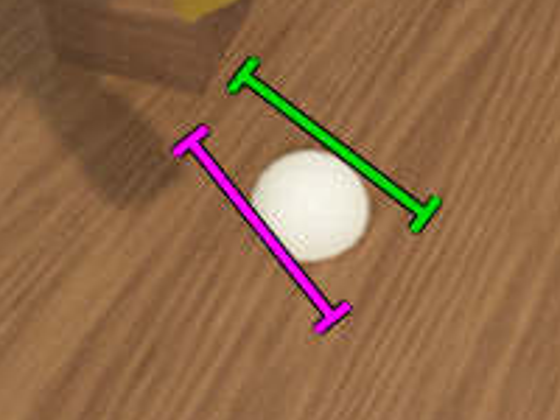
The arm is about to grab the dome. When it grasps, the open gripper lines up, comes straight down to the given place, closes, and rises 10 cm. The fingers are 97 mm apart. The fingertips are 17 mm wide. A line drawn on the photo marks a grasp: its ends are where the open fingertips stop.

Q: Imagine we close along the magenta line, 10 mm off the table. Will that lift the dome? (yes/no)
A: no
